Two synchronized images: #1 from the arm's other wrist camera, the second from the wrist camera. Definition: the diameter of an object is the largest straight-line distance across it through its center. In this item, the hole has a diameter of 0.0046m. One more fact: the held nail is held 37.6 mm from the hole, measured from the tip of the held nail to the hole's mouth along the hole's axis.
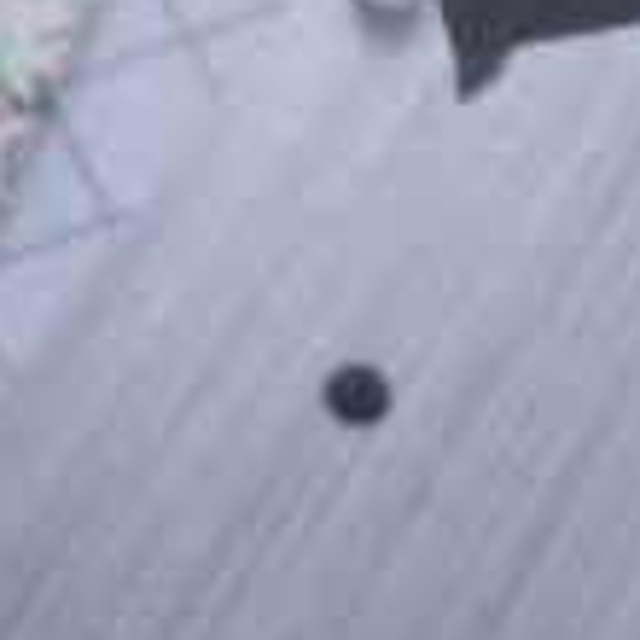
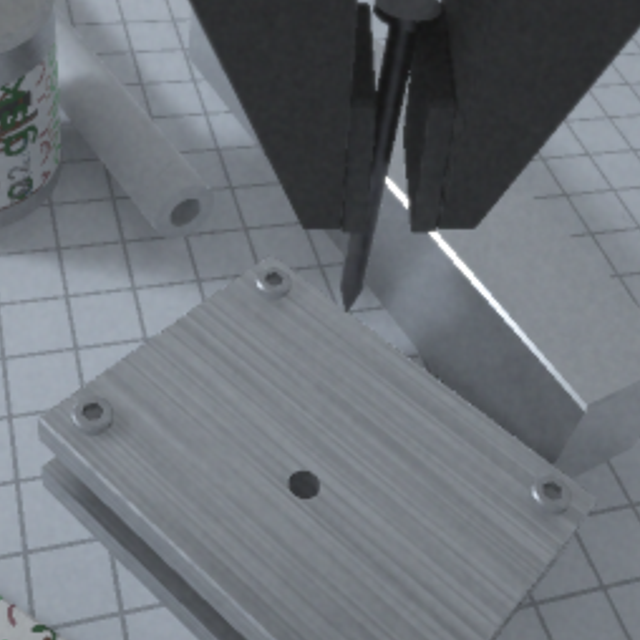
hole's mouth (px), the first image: (358,395)
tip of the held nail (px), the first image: (459,103)
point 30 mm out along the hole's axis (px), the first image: (439,180)
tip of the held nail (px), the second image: (346,311)
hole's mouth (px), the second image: (304,484)
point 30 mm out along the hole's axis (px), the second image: (339,352)
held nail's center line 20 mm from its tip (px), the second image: (374,171)
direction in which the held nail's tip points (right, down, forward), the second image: [-0.11, 0.73, 0.67]
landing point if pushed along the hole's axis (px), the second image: (300,485)
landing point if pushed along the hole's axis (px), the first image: (353,388)
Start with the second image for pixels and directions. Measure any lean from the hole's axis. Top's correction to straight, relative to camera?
3° toward the camera.
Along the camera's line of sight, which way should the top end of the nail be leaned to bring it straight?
Toward the camera
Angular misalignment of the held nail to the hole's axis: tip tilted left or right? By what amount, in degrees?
2° right
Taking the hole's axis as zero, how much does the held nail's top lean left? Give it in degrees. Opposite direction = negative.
2
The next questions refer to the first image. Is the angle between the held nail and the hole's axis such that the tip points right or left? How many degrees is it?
Hard to tell from this view: probably between 7° left and 20° right. A closer look or another angle would help.
